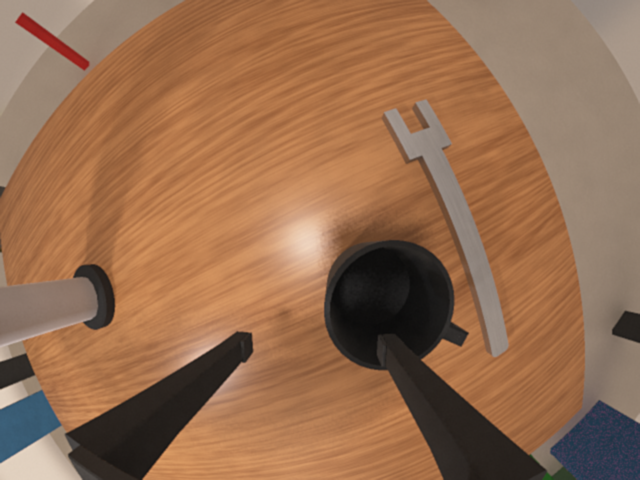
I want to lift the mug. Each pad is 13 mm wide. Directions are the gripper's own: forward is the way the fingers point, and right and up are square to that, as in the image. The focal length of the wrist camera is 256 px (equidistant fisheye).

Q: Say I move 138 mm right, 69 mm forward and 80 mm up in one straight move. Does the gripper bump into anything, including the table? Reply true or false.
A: true

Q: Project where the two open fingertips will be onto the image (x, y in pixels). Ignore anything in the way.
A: [434, 221] and [500, 222]

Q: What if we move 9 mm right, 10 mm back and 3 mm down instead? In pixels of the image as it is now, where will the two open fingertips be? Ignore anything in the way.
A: [263, 354] and [395, 354]

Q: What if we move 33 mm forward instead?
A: [265, 326] and [369, 327]

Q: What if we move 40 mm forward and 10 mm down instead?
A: [268, 335] and [367, 337]

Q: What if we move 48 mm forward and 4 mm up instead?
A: [270, 316] and [367, 317]
